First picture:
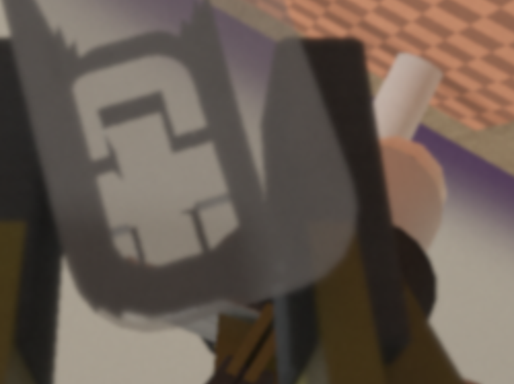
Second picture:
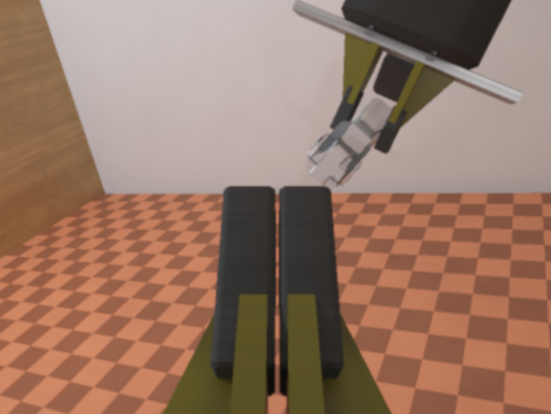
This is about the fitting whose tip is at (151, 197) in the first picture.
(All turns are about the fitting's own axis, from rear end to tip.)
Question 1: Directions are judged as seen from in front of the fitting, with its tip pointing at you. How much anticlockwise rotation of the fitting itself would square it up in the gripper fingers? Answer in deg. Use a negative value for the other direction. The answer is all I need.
17
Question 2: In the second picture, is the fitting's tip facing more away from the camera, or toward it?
toward
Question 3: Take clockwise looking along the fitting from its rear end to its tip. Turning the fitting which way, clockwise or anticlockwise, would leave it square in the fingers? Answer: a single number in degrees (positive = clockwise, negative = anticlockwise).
17
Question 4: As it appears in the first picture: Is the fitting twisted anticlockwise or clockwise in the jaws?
anticlockwise
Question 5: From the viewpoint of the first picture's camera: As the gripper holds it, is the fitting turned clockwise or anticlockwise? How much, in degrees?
anticlockwise, 17°
